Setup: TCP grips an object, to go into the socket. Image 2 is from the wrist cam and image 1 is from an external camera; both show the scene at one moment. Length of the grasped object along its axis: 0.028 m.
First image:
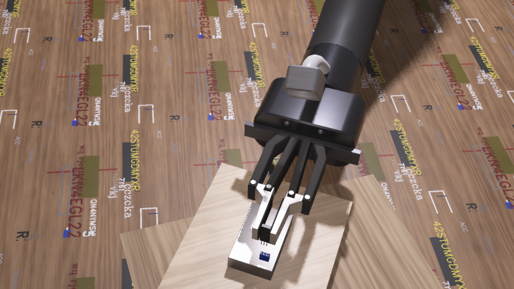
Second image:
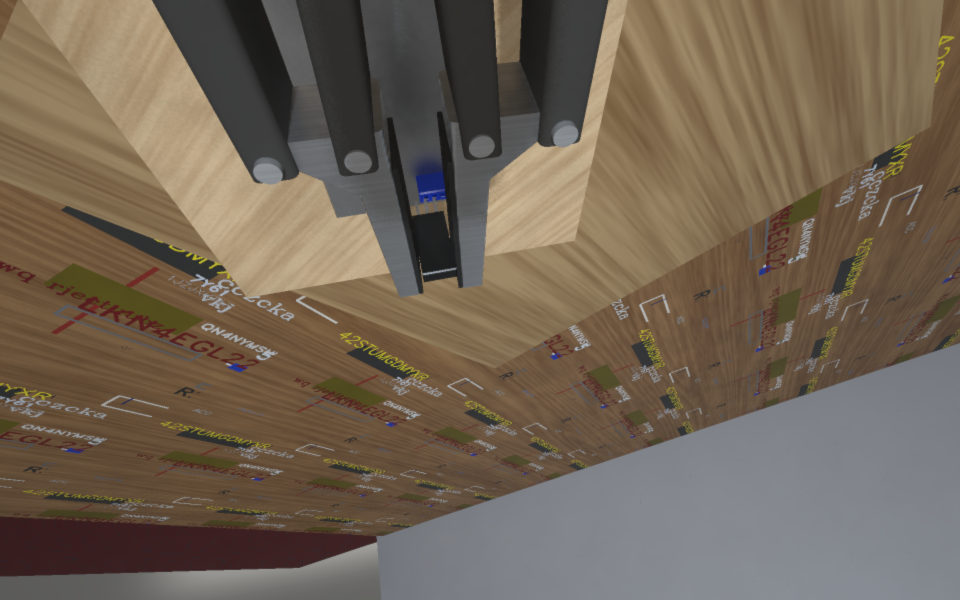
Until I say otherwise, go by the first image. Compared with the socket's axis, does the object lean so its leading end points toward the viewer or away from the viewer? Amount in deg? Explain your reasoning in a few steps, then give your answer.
Leading end at [263, 244]
20 mm back along its center line: [265, 231]
If it were straight, that would be at [265, 231]
The difference has a component of 0.0 px toward the viewer
At about 0.92 px/mm, that's 0.0 / 0.92 = 0.0 mm
Its tail end leans asin(0.0 / 20) = 0° that way
Final answer: 0 deg
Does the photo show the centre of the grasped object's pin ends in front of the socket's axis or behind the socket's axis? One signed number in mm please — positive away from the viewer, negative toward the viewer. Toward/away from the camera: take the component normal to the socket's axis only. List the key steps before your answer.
The first image: leading end at [263, 244], socket at [265, 253]
The second image: leading end at [424, 199], socket at [434, 196]
Let g be the gap along the axis, d the offset away from the first image's camera, and s the offset to the right in the first image
s ≈ -2.2 mm
In the first image it looks 7.7 mm out along the axis: 0.57 g + 0.82 d = 7.7
In the second image it looks 0.2 mm out along the axis: 0.68 g - 0.73 d - 0.1 s = 0.2
Solving: g = 5.8 mm, d = 5.4 mm
Final answer: 5.4
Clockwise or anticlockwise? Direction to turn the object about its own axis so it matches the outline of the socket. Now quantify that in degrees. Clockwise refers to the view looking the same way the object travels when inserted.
0 deg
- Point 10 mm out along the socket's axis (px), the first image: [265, 247]
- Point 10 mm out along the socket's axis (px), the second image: [439, 220]
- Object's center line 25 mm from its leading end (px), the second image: [438, 267]
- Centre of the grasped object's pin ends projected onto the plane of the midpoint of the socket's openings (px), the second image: [422, 185]
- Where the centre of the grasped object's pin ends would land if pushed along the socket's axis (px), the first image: [263, 248]
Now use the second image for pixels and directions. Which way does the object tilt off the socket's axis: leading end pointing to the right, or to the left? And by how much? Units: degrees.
0 deg
